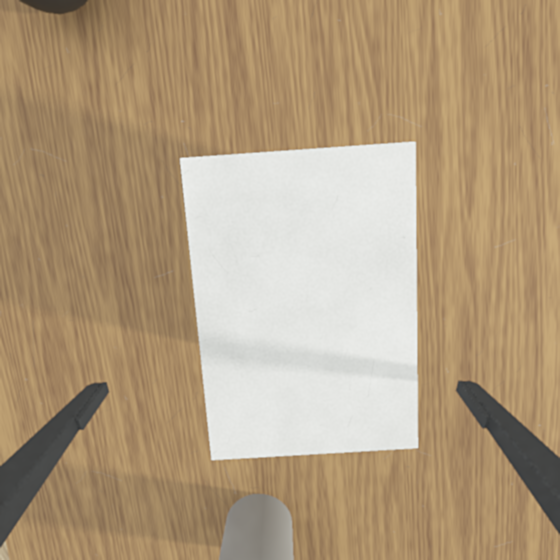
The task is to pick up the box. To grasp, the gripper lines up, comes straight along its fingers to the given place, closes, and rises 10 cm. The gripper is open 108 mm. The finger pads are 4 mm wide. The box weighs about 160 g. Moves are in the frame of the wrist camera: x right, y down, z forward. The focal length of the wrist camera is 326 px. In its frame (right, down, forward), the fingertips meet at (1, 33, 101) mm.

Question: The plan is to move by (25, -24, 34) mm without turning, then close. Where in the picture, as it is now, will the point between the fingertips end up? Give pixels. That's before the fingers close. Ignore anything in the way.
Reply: (341, 300)

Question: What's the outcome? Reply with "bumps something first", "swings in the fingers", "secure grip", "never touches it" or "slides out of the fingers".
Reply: secure grip
